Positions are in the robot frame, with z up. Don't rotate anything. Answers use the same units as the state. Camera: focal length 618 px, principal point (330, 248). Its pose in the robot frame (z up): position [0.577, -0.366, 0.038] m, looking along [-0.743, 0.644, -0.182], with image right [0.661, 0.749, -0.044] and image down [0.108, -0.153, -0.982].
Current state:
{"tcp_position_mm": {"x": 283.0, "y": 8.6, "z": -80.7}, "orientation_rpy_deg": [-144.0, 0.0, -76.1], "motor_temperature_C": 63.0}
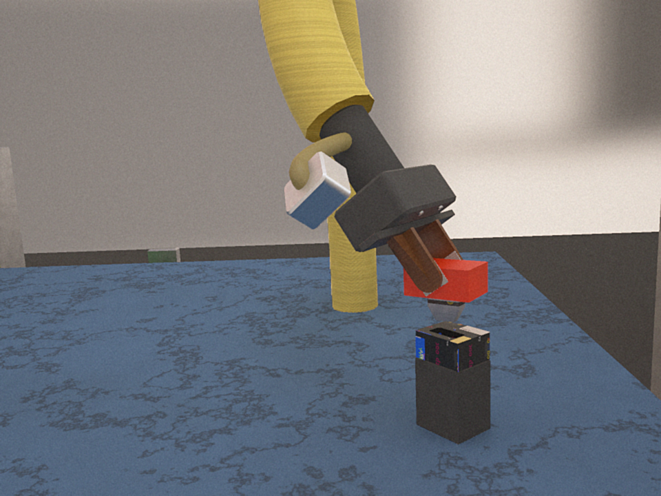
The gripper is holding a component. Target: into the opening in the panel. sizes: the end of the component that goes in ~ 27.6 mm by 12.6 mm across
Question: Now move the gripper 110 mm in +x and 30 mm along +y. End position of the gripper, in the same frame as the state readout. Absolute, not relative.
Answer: {"x": 393.0, "y": 38.6, "z": -80.7}
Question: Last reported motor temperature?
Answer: 63.0 C
